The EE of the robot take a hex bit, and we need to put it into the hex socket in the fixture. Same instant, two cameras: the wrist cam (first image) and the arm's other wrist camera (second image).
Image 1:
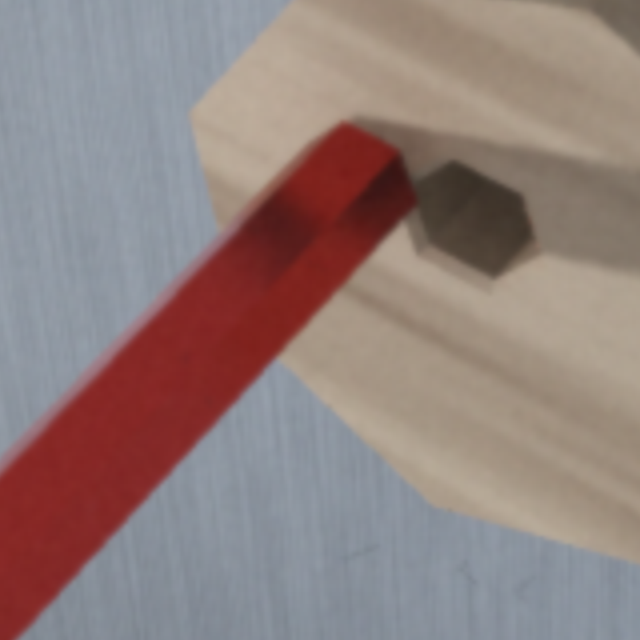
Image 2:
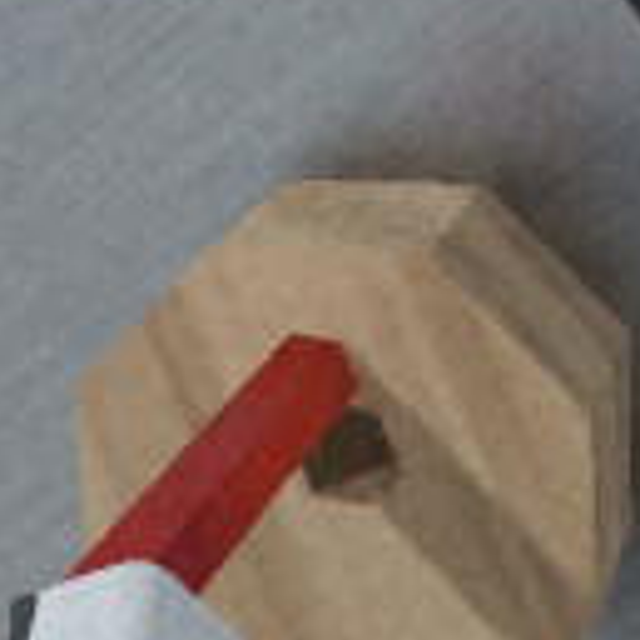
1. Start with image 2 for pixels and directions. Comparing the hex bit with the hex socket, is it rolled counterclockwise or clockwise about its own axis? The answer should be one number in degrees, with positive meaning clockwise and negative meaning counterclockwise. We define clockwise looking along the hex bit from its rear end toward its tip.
0
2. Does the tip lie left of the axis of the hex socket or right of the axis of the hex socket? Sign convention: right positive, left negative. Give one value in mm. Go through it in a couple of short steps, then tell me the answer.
Tip at (312, 376), hex socket at (344, 458)
Gap along the axis ≈ 0.2 mm
Pushed straight in, it lands at (313, 375)
Its miss has a component of 33.3 px left
Scale that way ≈ 14.51 px/mm
Offset = 33.3 / 14.51 = 2.3 mm
Answer: -2.3
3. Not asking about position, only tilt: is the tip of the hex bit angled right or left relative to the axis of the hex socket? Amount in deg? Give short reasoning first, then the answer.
Tip at (312, 376)
30 mm back along its center line: (184, 528)
If it were straight, that would be at (186, 531)
The difference has a component of 1.6 px left
At about 17.07 px/mm, that's 1.6 / 17.07 = 0.1 mm
Its rear end leans asin(0.1 / 30) = 0° that way
Answer: 0°
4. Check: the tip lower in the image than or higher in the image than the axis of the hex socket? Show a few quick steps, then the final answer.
Tip at (312, 376), hex socket at (344, 458)
Gap along the axis ≈ 0.2 mm
Pushed straight in, it lands at (313, 375)
Its miss has a component of 79.0 px up in the image
Scale that way ≈ 14.12 px/mm
Offset = 79.0 / 14.12 = 5.6 mm
Answer: higher
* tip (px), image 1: (366, 168)
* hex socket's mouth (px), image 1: (468, 226)
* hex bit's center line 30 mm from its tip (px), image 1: (31, 522)
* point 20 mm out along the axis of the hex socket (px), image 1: (260, 462)
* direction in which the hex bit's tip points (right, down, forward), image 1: [0.66, -0.56, 0.51]
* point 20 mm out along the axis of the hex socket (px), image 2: (269, 565)
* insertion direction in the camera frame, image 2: [0.36, -0.18, 0.92]
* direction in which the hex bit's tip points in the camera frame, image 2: [0.36, -0.18, 0.92]
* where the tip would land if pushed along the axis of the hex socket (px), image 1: (367, 166)
